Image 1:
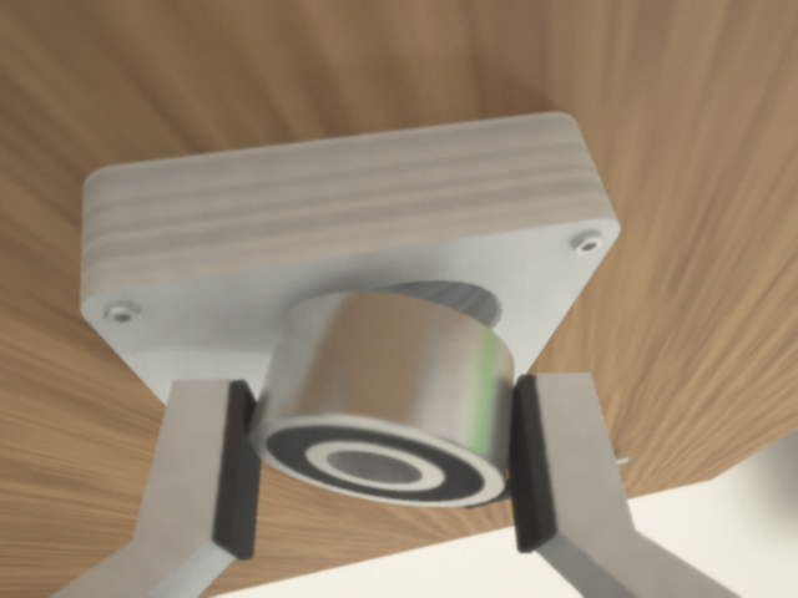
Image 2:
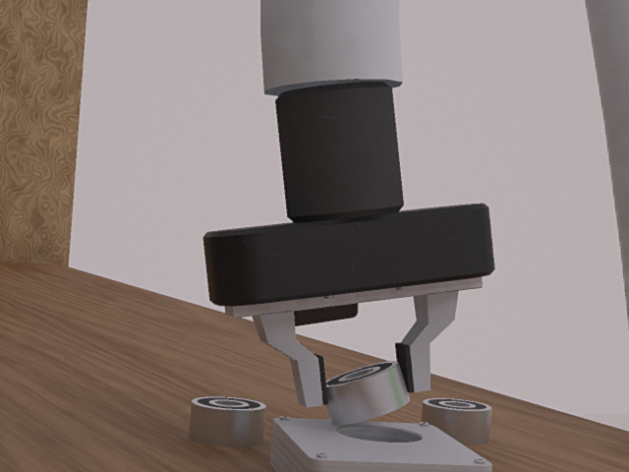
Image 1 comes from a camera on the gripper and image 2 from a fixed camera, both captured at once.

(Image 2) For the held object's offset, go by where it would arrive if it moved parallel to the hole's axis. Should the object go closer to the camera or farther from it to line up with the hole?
Closer
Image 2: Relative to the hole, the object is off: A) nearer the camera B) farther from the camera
B
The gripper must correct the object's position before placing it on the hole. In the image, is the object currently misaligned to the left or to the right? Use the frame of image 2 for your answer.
To the left
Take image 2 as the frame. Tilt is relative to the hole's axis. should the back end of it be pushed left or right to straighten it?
right
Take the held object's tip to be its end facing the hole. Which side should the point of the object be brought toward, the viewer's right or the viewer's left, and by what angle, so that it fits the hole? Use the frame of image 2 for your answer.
The viewer's left, 22°
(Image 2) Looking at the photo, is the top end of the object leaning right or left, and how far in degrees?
Left, 22°
